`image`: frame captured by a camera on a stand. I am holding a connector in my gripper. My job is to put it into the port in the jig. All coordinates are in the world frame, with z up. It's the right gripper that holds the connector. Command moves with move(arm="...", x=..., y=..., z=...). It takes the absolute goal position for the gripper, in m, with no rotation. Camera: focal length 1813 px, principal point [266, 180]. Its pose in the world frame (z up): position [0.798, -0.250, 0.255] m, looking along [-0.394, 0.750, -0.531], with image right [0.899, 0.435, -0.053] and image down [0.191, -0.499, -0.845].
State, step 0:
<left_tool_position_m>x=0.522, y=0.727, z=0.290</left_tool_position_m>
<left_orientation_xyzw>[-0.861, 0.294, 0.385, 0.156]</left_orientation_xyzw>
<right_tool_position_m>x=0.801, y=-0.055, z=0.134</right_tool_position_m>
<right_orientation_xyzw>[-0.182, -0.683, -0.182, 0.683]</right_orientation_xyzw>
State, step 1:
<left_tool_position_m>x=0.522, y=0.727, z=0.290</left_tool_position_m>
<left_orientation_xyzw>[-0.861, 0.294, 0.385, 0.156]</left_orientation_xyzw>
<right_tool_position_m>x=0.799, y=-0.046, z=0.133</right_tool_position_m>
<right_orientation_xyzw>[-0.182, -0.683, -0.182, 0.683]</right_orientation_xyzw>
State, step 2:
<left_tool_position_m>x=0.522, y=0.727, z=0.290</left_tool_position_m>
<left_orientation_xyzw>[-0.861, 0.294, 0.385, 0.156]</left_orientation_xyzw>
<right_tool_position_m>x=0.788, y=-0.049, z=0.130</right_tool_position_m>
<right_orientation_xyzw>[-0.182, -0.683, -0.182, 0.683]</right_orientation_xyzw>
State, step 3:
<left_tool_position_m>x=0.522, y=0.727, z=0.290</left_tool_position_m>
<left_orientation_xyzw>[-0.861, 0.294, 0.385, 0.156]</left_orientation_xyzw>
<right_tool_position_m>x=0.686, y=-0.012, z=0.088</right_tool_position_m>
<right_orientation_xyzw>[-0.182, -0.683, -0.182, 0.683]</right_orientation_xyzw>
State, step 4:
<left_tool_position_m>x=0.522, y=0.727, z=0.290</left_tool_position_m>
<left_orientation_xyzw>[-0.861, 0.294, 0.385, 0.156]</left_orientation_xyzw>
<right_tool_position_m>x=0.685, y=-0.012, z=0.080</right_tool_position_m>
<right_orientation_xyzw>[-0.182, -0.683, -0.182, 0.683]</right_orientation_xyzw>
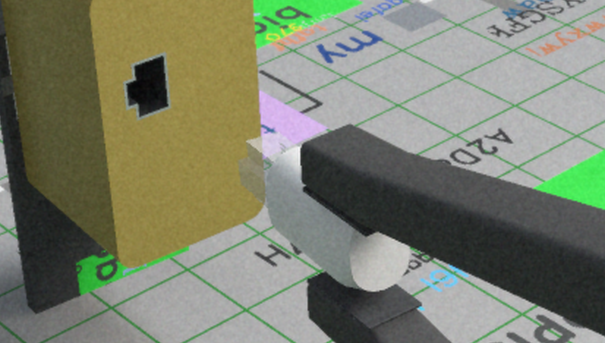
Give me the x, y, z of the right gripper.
x=0.685, y=-0.012, z=0.080
